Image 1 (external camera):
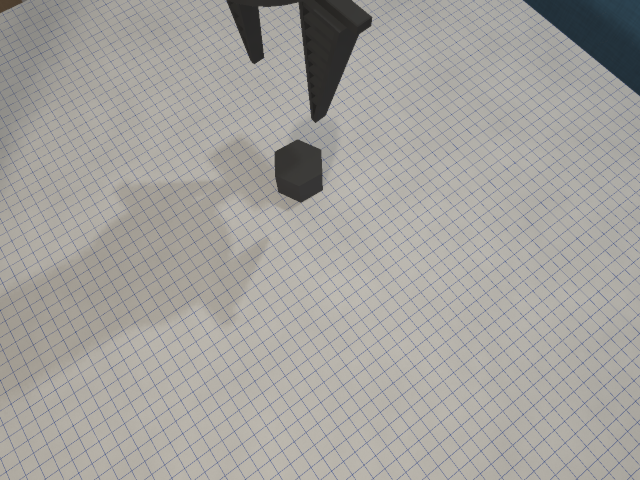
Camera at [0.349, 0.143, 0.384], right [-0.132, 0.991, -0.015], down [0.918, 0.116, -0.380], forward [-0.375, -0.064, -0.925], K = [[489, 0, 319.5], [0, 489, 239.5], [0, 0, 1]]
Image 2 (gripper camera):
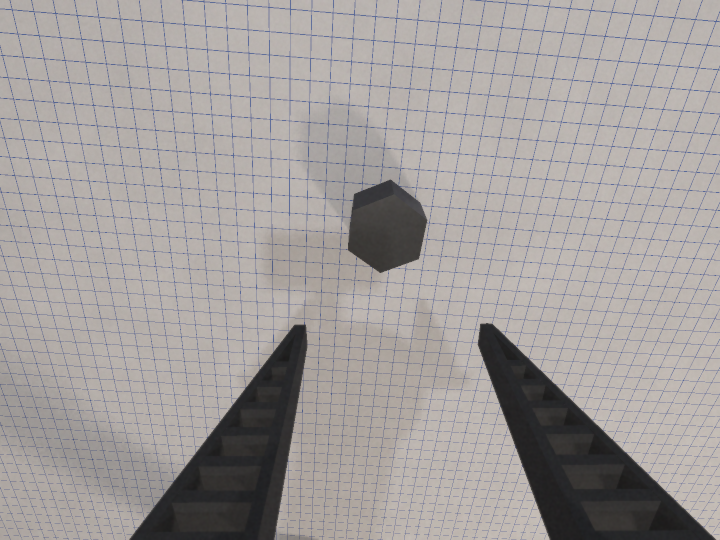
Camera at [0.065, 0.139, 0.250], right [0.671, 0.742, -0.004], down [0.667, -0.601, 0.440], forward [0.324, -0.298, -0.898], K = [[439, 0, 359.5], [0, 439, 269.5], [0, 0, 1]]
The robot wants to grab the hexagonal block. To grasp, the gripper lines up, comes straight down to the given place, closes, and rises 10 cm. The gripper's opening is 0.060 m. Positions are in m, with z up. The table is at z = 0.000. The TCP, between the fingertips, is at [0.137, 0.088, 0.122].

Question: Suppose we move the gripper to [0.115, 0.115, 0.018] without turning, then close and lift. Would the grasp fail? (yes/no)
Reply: yes

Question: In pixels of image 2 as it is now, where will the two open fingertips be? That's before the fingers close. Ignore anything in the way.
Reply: [334, 168] and [448, 166]

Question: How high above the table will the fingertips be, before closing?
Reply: 0.018 m

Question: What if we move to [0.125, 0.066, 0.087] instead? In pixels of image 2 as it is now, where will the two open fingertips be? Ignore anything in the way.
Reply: [259, 300] and [399, 299]

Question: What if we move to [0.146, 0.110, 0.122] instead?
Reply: [370, 315] and [546, 314]
